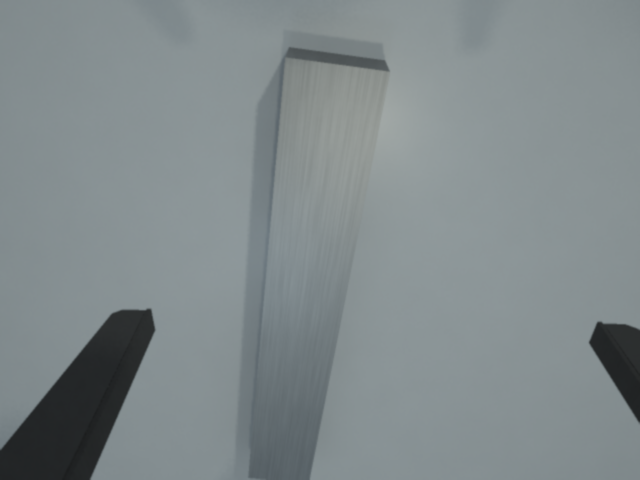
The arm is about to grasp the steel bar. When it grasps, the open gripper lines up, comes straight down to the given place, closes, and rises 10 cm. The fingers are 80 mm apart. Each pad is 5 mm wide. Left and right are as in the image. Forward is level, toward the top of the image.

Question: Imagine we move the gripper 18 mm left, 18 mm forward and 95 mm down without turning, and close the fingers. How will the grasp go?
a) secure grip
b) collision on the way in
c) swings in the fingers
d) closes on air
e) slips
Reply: c
